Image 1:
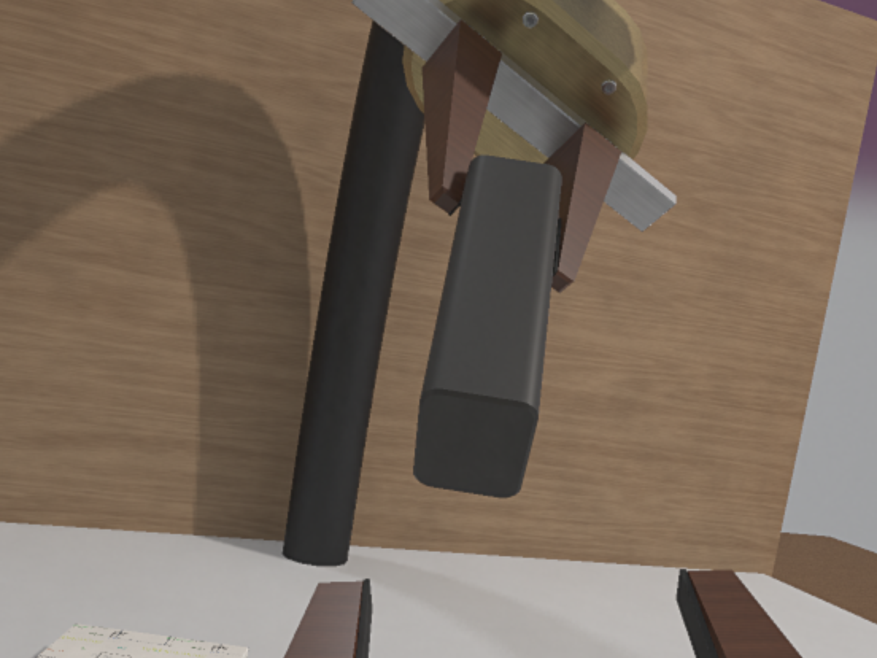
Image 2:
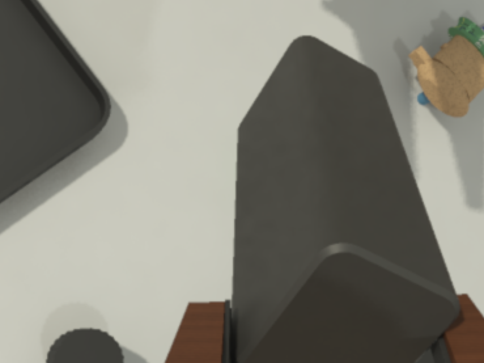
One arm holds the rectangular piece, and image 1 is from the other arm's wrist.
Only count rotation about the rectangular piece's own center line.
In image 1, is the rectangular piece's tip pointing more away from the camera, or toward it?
toward
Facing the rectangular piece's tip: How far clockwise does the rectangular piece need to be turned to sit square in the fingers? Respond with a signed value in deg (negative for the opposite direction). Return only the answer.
32.0
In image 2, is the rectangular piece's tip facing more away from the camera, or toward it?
away
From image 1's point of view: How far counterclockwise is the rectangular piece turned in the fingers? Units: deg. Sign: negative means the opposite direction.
32.0
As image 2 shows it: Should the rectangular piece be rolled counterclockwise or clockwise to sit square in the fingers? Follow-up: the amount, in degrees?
32.0° counterclockwise
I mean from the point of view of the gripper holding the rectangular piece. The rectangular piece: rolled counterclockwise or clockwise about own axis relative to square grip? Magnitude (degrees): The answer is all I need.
32.0° clockwise
